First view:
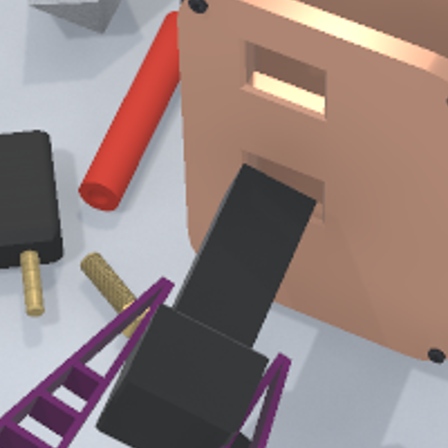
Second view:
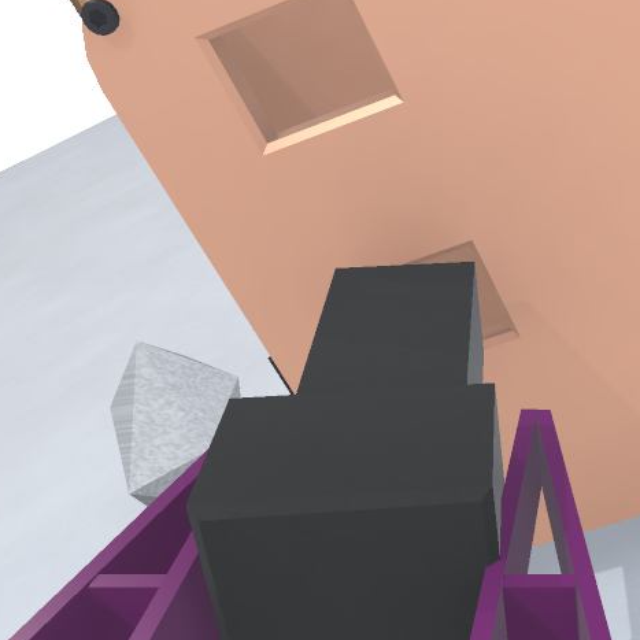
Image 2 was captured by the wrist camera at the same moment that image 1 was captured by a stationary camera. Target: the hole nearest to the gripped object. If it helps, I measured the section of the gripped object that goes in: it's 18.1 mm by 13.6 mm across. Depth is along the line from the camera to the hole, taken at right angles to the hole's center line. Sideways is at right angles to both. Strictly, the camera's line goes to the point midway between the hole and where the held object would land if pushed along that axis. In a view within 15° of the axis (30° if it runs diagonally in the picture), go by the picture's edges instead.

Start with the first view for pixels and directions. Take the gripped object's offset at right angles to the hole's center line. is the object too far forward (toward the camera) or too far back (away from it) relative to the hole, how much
too far forward, 3 mm
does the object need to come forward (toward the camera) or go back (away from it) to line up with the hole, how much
back, 3 mm
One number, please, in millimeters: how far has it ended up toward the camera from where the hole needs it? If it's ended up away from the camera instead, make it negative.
+3 mm
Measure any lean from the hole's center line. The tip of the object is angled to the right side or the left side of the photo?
It is angled to the left side.
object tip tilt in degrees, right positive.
-7
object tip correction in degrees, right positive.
7
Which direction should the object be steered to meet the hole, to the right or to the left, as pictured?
It should be steered to the right.
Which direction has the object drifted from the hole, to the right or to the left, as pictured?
It has drifted to the left.
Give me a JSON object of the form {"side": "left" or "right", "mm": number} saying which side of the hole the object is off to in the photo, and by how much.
{"side": "left", "mm": 1}
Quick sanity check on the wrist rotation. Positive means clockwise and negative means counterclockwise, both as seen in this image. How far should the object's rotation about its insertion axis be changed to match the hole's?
-20°
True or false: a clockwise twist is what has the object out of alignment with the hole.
True
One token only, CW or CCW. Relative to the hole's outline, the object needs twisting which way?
CCW
